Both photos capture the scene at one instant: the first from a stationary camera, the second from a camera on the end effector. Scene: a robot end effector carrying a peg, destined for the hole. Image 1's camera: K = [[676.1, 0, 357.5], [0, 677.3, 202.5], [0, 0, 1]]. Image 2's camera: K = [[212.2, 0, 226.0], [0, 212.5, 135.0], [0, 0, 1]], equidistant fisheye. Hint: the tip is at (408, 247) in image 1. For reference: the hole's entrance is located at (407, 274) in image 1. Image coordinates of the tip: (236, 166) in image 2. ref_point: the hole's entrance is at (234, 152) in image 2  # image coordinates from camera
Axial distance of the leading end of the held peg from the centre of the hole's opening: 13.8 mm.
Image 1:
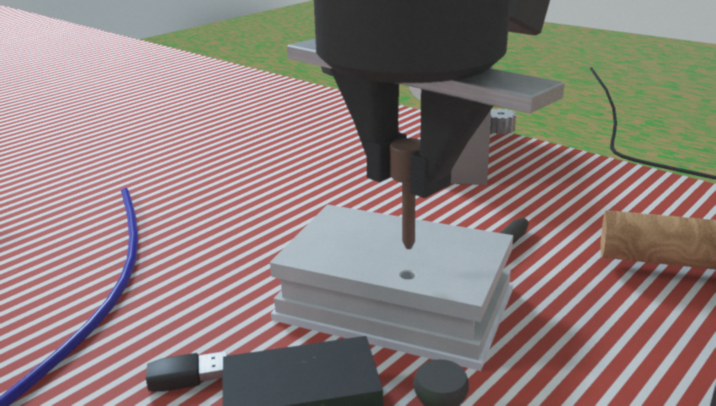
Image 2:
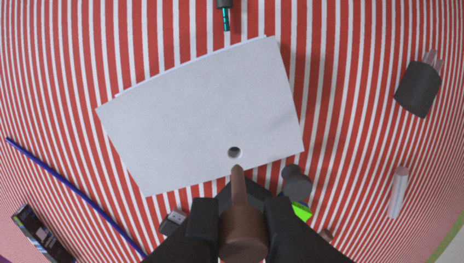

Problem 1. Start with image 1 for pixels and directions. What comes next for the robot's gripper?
It's lined up and straight, so slide it straight in.
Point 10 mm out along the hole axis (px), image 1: (407, 255)
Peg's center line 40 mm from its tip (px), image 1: (408, 162)
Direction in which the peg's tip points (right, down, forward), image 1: [0.03, 0.89, 0.45]
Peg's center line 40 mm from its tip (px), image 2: (242, 234)
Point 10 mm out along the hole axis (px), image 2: (235, 162)
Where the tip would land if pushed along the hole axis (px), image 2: (235, 152)
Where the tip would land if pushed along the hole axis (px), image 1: (408, 274)
